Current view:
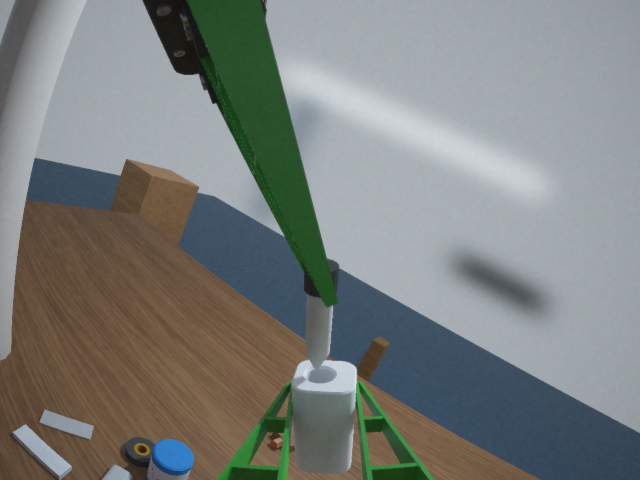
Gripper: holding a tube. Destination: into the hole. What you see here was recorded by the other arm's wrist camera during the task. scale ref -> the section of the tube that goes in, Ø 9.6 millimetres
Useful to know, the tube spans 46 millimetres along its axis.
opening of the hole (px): (320, 374)
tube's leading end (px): (316, 367)
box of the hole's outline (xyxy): [305, 366, 334, 381]
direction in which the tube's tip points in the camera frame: [-0.05, 0.93, 0.36]
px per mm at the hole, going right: 2.5
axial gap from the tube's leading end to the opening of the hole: 2.7 mm
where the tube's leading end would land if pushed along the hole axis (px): (316, 373)
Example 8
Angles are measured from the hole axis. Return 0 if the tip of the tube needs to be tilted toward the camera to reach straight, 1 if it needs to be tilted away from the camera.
0
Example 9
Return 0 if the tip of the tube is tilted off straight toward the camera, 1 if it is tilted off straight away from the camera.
1
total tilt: 10°
